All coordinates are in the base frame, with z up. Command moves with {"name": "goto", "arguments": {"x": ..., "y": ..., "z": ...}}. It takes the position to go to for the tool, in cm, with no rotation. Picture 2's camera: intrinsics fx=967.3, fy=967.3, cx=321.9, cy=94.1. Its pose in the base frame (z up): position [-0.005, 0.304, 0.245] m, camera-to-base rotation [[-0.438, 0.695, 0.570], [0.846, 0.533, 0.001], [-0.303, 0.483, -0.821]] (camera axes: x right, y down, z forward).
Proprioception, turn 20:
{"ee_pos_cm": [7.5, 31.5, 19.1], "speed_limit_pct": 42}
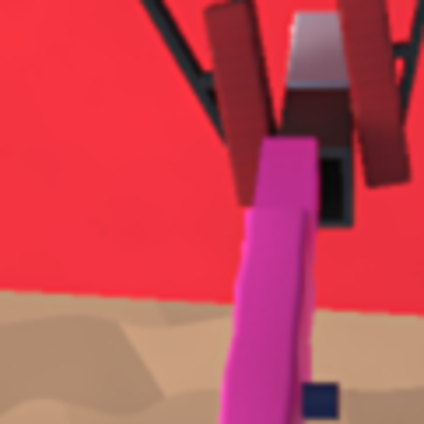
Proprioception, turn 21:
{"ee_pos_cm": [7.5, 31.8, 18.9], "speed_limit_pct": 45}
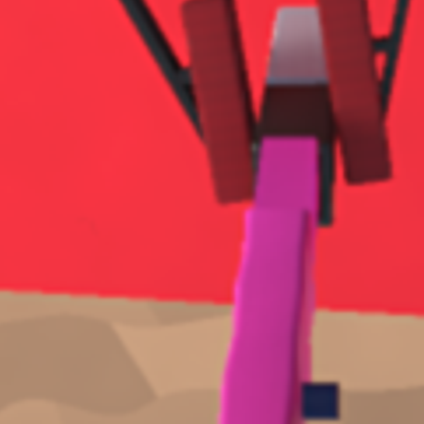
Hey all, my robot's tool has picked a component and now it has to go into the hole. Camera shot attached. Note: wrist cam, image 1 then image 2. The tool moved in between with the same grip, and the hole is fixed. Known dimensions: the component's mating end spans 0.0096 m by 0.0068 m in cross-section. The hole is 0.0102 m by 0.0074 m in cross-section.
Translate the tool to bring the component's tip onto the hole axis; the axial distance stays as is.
{"name": "goto", "arguments": {"x": 7.9, "y": 32.0, "z": 18.9}}

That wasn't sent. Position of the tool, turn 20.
[7.5, 31.5, 19.1]

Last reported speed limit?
45%

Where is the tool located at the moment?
[7.5, 31.8, 18.9]
